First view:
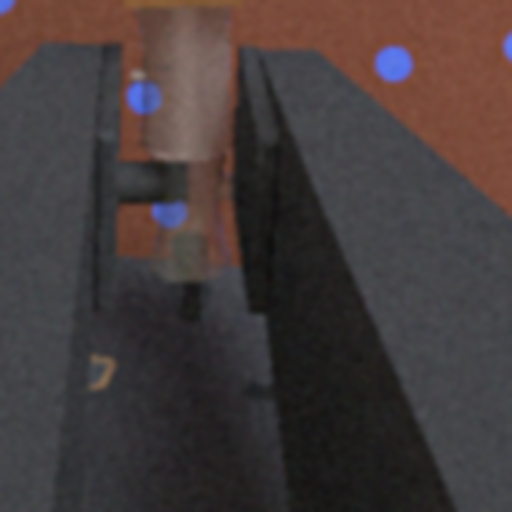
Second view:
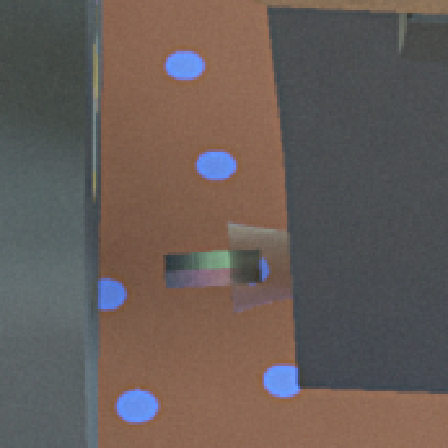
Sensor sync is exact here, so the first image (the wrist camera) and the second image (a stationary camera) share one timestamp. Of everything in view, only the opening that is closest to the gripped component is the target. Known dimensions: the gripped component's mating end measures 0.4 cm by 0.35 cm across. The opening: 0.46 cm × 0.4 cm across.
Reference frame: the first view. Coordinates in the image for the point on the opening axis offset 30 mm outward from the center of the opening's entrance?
(270, 142)
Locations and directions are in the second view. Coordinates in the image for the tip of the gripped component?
(164, 271)
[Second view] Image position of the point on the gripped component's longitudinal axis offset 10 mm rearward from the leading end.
(264, 265)
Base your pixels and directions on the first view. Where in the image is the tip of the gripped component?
(192, 313)
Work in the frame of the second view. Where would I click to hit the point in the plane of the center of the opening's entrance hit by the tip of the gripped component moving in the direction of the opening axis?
(94, 271)
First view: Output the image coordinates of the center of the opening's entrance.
(262, 390)
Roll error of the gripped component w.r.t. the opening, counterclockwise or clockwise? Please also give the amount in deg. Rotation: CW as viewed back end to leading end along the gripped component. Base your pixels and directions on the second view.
Hard to tell from this view: probably between 0 degrees and 31 degrees counterclockwise. A closer look or another angle would help.
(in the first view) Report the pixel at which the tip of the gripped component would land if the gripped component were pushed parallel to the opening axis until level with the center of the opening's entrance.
(191, 368)
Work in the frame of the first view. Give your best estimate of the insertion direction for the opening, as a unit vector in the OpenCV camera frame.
[0.00, 0.94, 0.35]
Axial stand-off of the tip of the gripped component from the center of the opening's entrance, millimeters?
7 mm
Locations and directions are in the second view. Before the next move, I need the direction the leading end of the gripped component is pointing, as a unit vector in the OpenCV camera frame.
[-1.00, 0.06, -0.04]
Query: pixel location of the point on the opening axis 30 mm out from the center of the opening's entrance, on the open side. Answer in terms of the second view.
(398, 314)
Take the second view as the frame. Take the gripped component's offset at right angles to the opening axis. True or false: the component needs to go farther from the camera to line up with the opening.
False
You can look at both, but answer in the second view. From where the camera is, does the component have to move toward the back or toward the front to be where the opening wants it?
front
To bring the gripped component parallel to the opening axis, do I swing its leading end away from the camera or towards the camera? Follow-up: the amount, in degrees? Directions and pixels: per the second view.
towards, 1 degree
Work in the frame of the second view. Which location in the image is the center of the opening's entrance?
(92, 316)
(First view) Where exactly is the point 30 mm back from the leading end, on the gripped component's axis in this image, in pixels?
(185, 66)
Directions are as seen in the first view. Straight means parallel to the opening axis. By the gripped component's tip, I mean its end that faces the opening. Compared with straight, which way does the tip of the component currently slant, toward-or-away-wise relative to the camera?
Away from the camera
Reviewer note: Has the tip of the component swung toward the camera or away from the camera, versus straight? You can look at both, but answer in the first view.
The tip has swung 3° away from the camera.
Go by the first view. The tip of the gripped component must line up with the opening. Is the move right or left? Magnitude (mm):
right, 8 mm
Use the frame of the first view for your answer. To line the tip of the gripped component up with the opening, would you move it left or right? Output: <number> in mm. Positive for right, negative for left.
8
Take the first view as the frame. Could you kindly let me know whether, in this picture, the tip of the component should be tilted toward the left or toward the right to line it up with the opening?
The tip should be tilted toward the left.
